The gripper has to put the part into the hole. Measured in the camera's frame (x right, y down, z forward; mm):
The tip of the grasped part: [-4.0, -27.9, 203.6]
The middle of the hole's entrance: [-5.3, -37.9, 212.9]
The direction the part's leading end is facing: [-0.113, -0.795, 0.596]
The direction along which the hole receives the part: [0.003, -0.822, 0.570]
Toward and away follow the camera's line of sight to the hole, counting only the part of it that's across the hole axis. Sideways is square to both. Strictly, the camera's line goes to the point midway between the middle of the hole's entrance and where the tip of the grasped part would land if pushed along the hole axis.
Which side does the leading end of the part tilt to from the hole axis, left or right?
Left

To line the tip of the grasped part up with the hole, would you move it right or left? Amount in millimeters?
Left, 1.3 mm

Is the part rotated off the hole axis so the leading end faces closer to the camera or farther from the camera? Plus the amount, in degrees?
Farther, 2 degrees

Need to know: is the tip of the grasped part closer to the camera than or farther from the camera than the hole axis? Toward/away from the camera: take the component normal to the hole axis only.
Closer
